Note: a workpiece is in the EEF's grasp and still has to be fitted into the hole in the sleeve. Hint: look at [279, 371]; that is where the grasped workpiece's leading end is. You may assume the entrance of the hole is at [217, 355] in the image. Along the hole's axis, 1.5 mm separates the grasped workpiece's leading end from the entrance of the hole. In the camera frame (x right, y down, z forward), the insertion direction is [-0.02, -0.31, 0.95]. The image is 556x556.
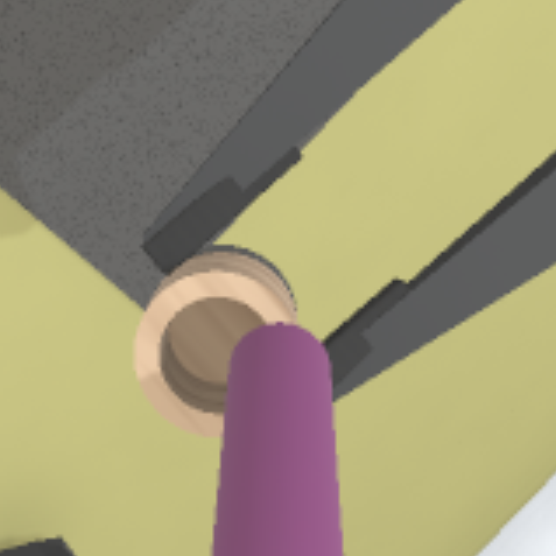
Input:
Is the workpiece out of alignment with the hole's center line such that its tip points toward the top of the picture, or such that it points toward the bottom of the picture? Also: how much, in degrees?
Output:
10 deg up
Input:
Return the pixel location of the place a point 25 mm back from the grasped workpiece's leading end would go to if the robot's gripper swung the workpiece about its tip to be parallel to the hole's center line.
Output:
[280, 404]
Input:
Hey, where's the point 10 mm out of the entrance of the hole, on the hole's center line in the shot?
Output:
[215, 367]
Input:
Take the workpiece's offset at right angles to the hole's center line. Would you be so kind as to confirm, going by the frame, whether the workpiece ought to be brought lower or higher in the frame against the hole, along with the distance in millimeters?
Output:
Higher, 2 mm
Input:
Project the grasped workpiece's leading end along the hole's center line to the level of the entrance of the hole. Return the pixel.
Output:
[279, 369]
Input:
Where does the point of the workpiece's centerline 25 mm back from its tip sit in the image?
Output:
[278, 433]
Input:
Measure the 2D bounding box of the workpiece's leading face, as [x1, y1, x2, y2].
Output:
[228, 322, 330, 418]
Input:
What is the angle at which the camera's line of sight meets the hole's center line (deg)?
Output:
10
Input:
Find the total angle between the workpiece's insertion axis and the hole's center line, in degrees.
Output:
10
